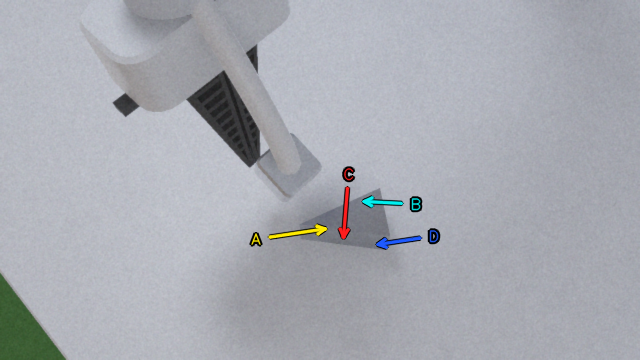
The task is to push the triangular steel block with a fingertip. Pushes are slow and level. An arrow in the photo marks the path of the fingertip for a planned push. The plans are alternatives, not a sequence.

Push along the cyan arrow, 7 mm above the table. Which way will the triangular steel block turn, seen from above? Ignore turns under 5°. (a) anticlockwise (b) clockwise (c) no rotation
a

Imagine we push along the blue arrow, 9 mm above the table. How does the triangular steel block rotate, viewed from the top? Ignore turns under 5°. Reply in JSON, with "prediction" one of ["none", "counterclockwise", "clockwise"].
{"prediction": "clockwise"}
